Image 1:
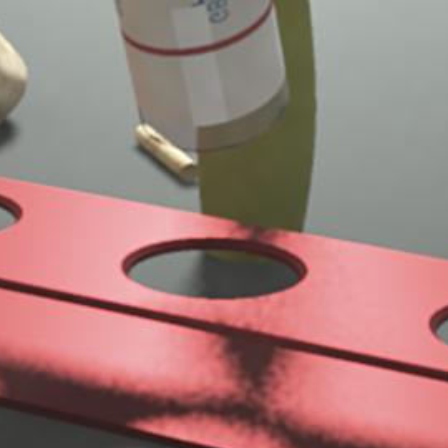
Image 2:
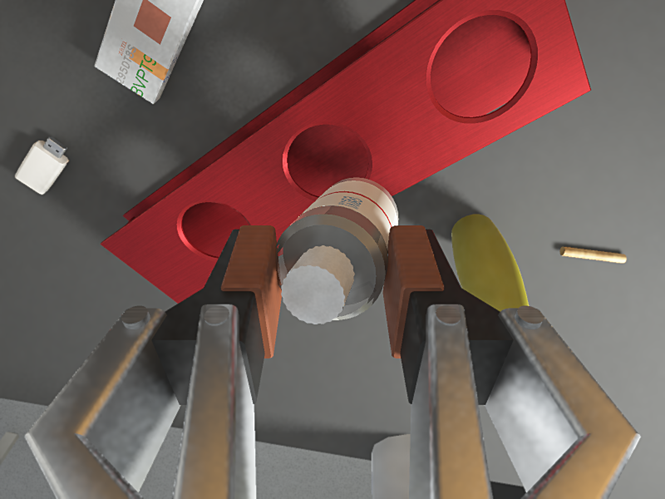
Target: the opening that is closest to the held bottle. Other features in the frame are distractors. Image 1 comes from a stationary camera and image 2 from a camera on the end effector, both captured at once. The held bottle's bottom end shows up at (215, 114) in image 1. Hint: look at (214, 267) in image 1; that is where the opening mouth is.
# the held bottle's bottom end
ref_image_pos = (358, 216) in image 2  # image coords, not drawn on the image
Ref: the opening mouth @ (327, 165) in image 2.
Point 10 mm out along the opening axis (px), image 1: (215, 217)
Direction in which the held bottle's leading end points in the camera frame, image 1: [0.22, 0.76, 0.62]
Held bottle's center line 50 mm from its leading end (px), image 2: (324, 274)
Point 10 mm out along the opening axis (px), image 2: (325, 177)
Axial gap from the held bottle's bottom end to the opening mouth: 2.6 cm
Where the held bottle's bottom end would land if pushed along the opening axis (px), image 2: (358, 180)
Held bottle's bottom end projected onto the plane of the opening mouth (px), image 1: (211, 243)
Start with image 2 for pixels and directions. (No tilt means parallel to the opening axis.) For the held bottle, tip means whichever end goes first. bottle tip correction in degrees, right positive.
-11
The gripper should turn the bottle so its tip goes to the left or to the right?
So the tip goes to the left.
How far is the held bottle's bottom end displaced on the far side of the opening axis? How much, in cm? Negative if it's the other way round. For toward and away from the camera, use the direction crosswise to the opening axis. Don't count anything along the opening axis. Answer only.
0.6
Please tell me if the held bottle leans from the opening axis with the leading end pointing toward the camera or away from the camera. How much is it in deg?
Away, 18 degrees
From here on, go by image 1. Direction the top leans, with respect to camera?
Toward the camera.
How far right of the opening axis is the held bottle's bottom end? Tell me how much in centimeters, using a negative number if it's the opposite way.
-0.1
